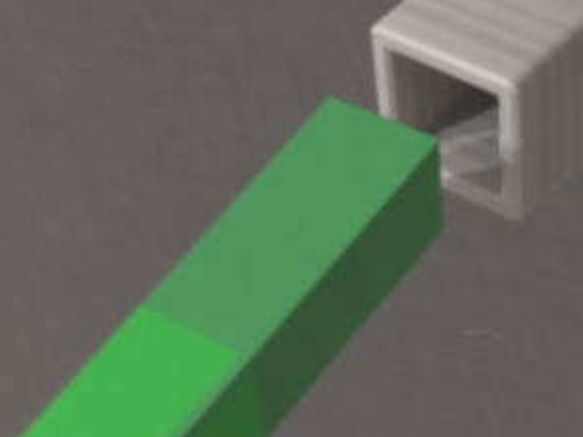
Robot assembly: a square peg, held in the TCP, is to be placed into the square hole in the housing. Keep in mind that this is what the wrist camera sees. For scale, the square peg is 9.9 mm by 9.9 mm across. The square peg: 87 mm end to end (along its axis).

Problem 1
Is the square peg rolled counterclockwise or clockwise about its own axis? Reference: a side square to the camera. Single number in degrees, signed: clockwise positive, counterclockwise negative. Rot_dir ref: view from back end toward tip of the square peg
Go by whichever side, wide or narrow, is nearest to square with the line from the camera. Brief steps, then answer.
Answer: Across its tip, its midline runs from [346, 139] to [438, 176]
Square to the camera, that would run from [351, 122] to [433, 193]
So it's rolled about 30° counterclockwise
Final answer: -30

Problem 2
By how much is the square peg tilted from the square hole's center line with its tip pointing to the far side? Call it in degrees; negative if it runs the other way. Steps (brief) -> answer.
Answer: If it were straight, the square peg would be seen about 57° from end-on
It's seen about 56° from end-on
Its back end leans 57 - 56 = 1° to the near side, so its tip points to the far side
Final answer: 1

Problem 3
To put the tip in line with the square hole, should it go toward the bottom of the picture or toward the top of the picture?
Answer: Down

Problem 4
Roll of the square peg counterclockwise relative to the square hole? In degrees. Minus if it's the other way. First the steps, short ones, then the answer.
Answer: Across its tip, its midline runs from [346, 139] to [438, 176]
Matched to the square hole, that would run from [347, 141] to [438, 174]
So it's rolled about 3° clockwise
Final answer: -3

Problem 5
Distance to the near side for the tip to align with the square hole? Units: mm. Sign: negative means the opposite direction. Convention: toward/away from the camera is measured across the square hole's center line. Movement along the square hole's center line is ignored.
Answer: 0.1
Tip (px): [392, 157]
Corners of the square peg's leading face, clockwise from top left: [343, 100], [437, 137], [440, 214], [350, 177]
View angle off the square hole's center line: 56 deg
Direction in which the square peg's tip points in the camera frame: [0.63, -0.70, 0.34]
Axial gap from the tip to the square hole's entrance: 5.4 mm
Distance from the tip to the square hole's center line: 0.8 mm
